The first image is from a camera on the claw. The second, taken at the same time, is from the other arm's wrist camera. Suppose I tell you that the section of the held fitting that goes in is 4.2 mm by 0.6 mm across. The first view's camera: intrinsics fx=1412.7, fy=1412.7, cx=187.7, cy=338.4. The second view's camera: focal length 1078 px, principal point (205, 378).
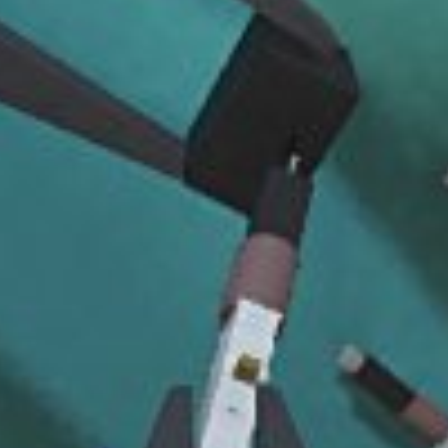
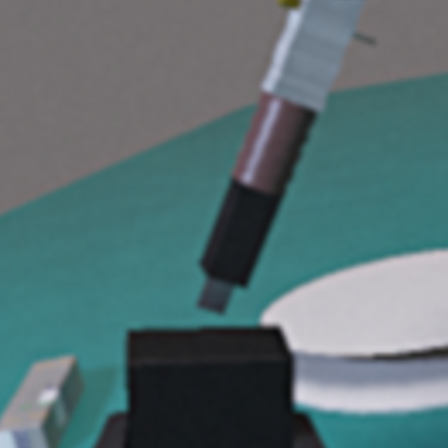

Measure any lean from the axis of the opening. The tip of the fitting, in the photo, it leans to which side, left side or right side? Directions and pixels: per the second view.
left

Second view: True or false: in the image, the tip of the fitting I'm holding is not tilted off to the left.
False

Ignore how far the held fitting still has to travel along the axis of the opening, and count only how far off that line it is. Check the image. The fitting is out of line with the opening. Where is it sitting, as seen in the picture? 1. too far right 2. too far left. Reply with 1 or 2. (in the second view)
1
